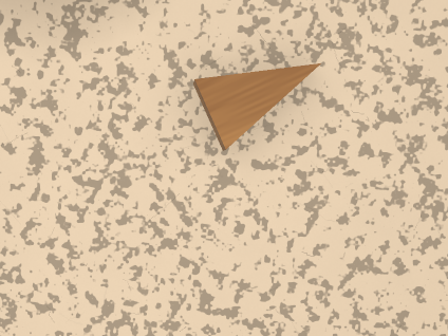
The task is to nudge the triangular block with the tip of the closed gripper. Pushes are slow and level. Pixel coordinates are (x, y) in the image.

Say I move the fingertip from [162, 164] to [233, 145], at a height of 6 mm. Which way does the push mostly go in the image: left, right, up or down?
right

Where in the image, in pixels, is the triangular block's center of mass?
[245, 99]

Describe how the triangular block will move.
It slides, and turns counterclockwise by about 30° (seen from above).
